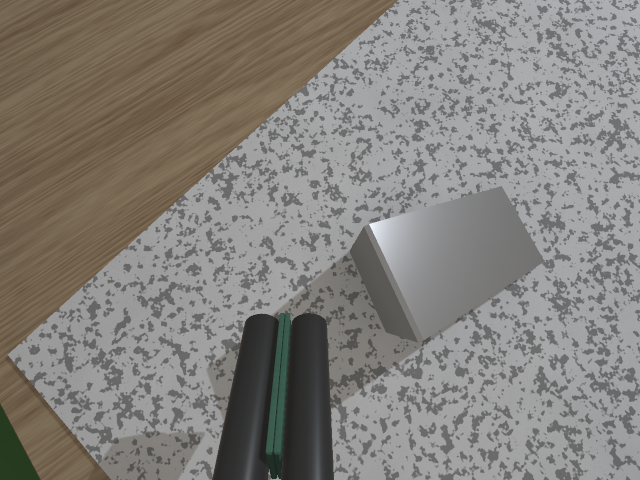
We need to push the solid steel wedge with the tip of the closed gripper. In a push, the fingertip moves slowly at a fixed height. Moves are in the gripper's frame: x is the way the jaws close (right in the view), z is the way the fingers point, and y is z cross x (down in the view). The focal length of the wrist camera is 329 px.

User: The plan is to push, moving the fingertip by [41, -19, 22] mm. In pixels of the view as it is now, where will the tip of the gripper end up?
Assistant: [398, 244]

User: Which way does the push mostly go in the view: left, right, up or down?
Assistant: right

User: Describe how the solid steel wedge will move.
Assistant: It slides, and turns clockwise by about 10° (seen from above).

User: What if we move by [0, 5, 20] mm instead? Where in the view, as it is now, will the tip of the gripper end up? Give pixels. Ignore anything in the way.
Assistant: [290, 295]

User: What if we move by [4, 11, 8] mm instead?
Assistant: [300, 327]

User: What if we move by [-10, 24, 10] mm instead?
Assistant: [266, 346]

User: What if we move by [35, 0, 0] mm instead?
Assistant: [387, 326]

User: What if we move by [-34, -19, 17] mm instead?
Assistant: [188, 255]

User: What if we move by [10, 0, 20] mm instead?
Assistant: [314, 285]
